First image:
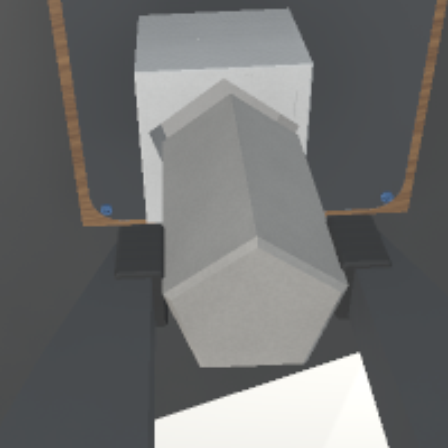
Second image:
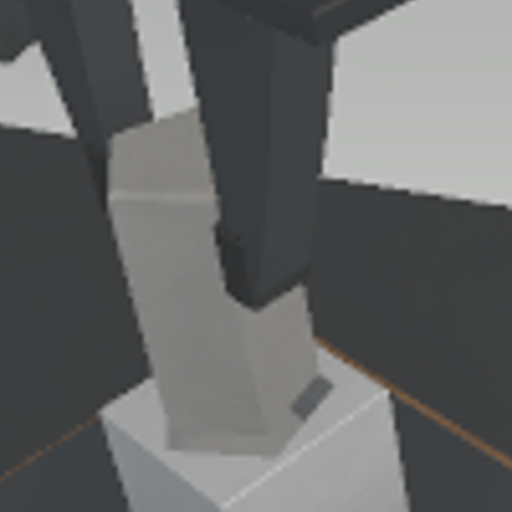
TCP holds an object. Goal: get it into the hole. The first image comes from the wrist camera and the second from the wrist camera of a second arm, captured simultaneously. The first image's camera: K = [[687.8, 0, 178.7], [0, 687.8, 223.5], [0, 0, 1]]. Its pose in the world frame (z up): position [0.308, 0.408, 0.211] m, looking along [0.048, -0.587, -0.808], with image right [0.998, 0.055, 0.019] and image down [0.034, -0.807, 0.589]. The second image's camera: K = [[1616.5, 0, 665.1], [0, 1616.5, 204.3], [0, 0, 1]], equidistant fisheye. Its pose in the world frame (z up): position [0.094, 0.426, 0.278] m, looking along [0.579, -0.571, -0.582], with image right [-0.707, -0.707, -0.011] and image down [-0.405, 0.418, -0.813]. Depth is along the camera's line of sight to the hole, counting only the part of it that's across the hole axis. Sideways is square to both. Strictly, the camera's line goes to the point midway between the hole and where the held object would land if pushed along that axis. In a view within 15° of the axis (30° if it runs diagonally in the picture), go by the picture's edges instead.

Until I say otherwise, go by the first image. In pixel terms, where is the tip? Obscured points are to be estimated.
[230, 155]
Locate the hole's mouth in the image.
[224, 150]
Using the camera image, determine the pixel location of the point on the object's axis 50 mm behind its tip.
[250, 283]
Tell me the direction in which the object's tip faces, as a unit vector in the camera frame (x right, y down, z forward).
[-0.02, -0.58, 0.81]
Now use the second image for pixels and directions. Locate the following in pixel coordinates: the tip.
[236, 389]
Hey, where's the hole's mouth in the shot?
[241, 400]
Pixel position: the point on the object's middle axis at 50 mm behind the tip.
[191, 191]
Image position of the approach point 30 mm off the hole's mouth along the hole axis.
[215, 286]
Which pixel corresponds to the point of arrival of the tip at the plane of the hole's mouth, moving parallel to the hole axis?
[238, 396]
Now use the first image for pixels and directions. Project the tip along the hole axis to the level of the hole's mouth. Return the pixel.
[229, 151]
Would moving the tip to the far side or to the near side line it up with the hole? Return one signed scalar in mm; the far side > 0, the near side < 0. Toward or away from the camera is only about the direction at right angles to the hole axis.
-1
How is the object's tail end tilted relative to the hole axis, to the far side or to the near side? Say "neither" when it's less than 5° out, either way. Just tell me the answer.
neither
